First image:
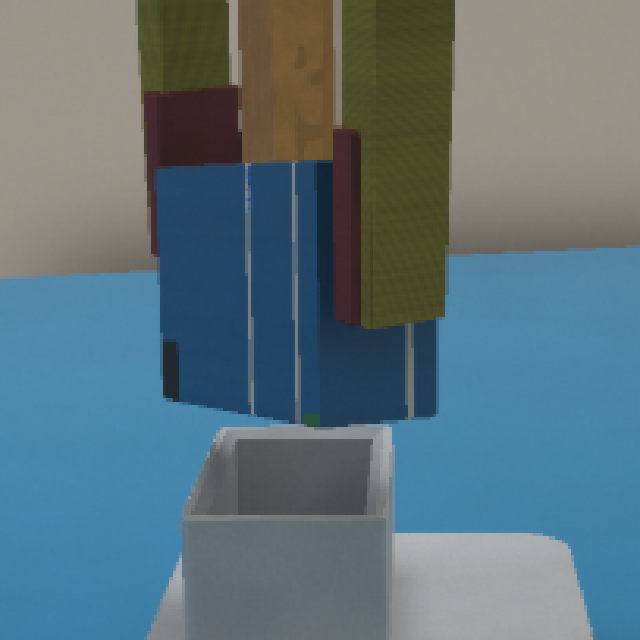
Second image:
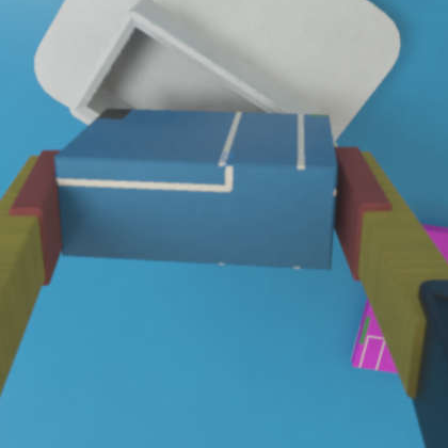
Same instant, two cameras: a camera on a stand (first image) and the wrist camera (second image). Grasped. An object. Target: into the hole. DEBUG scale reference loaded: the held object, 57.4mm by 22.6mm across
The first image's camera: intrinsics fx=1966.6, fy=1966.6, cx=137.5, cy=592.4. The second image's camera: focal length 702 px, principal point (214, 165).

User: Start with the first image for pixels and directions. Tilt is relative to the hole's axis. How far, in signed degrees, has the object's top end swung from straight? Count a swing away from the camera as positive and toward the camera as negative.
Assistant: +5°

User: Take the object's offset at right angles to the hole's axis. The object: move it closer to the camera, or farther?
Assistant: Farther

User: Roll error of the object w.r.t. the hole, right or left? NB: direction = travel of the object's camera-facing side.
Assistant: right

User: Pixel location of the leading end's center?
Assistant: (292, 408)

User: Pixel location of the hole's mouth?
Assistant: (294, 466)

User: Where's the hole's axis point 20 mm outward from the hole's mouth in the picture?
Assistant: (292, 357)

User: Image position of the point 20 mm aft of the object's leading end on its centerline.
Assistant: (289, 293)

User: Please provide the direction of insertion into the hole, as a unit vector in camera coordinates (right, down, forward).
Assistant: [0.04, 0.95, 0.30]

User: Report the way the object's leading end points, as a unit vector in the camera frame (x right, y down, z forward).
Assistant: [0.04, 0.98, 0.21]

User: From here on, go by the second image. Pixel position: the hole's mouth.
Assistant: (204, 129)

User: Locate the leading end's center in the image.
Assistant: (216, 152)

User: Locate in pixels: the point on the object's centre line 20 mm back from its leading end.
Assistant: (206, 178)

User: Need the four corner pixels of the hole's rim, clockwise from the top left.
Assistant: (134, 27), (322, 150), (267, 222), (84, 108)

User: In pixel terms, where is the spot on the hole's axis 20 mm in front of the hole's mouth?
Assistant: (200, 154)

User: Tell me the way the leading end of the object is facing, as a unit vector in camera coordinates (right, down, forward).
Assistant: [0.11, -0.32, 0.94]

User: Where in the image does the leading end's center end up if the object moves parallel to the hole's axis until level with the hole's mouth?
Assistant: (217, 138)

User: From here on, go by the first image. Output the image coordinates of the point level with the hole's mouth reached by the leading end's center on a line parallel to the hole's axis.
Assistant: (293, 472)

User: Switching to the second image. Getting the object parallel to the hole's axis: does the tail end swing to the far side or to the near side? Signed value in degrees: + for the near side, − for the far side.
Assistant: -2

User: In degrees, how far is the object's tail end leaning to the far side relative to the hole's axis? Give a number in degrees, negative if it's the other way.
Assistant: -2
